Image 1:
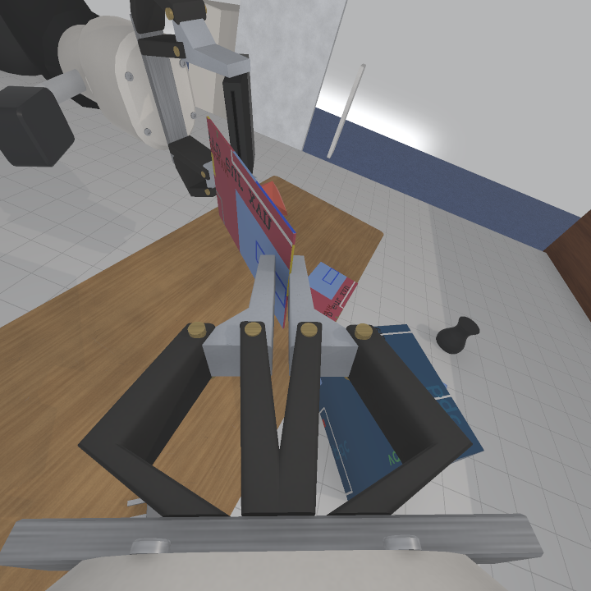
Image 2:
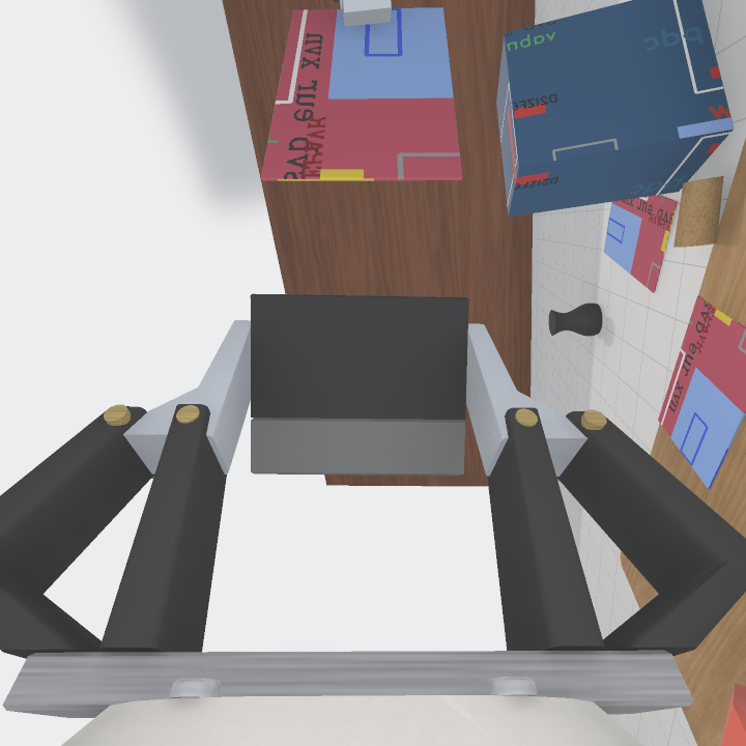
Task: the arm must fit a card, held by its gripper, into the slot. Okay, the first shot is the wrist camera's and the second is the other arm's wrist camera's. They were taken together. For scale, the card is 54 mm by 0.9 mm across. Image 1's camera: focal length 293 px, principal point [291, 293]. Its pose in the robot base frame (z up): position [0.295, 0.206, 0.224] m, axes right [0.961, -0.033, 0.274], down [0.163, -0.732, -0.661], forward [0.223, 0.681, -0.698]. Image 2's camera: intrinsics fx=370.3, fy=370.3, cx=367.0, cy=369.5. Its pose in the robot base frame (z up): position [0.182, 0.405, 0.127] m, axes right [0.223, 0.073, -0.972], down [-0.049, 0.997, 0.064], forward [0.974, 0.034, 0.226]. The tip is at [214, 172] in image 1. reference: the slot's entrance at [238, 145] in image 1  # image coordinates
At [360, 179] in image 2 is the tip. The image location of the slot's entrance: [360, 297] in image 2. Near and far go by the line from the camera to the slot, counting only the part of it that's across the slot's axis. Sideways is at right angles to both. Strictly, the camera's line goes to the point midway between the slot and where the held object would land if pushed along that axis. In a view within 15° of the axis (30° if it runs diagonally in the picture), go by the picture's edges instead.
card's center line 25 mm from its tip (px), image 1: [231, 198]
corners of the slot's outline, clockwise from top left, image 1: [231, 93], [234, 93], [243, 186], [241, 186]
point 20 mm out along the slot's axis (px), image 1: [234, 163]
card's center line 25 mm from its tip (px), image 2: [363, 119]
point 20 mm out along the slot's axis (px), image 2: [361, 229]
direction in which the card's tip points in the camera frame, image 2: [-0.02, 0.92, -0.40]
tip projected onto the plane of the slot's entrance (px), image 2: [359, 293]
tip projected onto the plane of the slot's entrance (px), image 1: [222, 144]
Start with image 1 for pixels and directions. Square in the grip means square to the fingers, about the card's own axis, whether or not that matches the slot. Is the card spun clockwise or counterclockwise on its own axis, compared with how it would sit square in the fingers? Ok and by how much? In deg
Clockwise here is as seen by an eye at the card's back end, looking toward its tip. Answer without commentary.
3° clockwise
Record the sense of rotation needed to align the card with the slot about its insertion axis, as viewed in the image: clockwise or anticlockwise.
anticlockwise
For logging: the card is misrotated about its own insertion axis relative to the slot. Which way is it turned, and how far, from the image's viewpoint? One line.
clockwise 3 degrees
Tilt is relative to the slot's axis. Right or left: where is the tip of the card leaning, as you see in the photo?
left
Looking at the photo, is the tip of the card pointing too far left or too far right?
It's pointing too far left.
